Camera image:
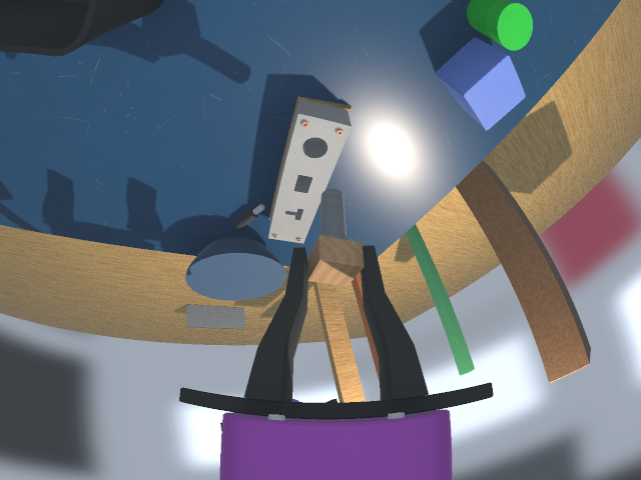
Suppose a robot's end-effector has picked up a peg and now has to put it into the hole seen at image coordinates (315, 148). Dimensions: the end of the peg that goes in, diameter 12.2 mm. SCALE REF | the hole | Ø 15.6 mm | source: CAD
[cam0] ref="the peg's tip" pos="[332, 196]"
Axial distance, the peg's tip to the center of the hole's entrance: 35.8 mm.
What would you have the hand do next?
Tilt the peg's back end 2.2 degrees right, pivoting on its tip. Shift the peg 8 mm left and 9 mm closer to the camera. Then push it straight in.
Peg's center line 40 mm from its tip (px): [334, 260]
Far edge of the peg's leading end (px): [332, 204]
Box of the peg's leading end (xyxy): [321, 188, 343, 204]
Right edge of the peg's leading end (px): [343, 196]
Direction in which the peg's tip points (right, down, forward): [0.01, -0.81, 0.59]
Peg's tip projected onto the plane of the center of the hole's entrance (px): [329, 158]
